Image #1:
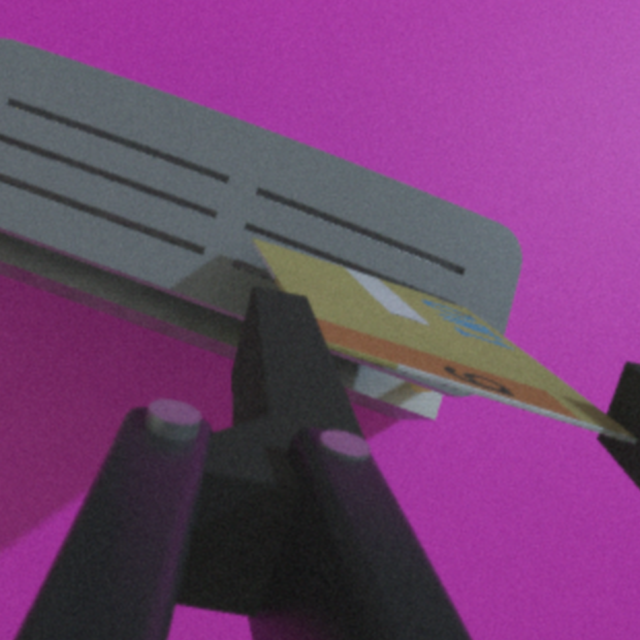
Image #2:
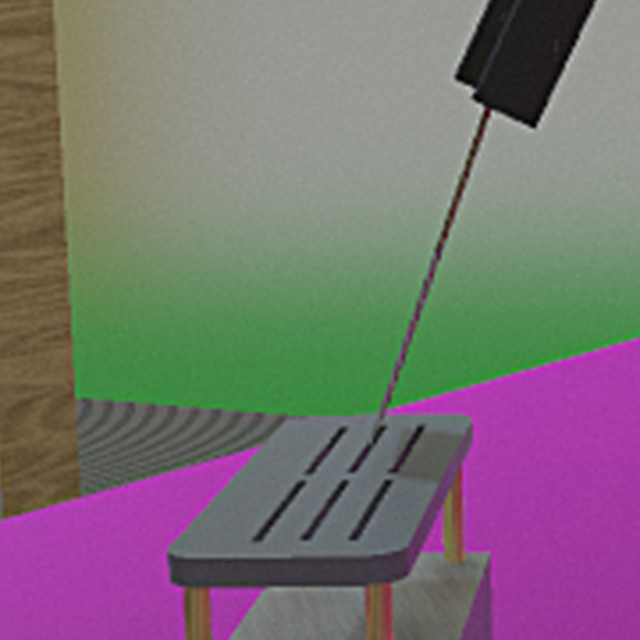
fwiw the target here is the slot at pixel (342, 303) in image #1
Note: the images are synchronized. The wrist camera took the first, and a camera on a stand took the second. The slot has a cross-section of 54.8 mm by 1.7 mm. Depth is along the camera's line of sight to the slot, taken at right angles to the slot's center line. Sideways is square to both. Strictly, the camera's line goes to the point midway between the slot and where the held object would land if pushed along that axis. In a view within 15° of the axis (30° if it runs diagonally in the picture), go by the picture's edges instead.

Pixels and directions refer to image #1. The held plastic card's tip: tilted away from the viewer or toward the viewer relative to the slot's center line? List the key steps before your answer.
Tip at (361, 275)
50 mm back along its center line: (421, 330)
If it were straight, that would be at (448, 229)
The difference has a component of 59.2 px toward the viewer
At about 5.07 px/mm, that's 59.2 / 5.07 = 11.7 mm
Its rear end leans asin(11.7 / 50) = 14° that way, so its tip points away from the viewer
=> Away

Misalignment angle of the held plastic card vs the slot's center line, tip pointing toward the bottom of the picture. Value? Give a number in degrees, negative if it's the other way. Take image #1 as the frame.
-16

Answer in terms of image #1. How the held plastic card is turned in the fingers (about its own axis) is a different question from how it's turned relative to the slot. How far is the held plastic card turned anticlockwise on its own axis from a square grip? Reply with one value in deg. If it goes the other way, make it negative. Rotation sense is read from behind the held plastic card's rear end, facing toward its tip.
-6

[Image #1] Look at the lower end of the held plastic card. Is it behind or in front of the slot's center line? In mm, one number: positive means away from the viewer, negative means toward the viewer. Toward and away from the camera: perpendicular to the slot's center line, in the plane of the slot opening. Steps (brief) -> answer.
Image #1: tip at (361, 275), slot at (342, 303)
Image #2: tip at (378, 423), slot at (408, 447)
Let g be the gap along the axis, d the offset away from image #1's camera, and s the offset downward in image #1
s ≈ -3.9 mm
In image #1 it looks 6.7 mm out along the axis: 0.32 g + 0.95 d + 0.03 s = 6.7
In image #2 it looks 5.5 mm out along the axis: 0.98 g + 0.15 d + 0.11 s = 5.5
Solving: g = 5.2 mm, d = 5.4 mm
=> 5.4

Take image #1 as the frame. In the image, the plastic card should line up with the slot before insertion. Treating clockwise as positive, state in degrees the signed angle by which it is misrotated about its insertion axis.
-3°

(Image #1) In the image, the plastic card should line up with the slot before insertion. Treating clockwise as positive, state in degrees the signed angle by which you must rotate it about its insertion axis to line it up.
+3°

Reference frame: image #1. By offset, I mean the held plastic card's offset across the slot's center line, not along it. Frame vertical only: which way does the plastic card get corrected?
Toward the bottom

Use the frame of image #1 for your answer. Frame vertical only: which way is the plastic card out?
Toward the top
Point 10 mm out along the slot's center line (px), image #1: (355, 297)
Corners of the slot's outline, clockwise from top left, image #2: (417, 425), (425, 425), (397, 471), (389, 472)
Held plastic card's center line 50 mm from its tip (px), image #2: (453, 210)
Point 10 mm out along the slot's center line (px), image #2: (406, 402)
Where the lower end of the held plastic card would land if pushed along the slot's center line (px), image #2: (379, 447)
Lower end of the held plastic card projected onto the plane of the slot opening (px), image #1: (354, 278)
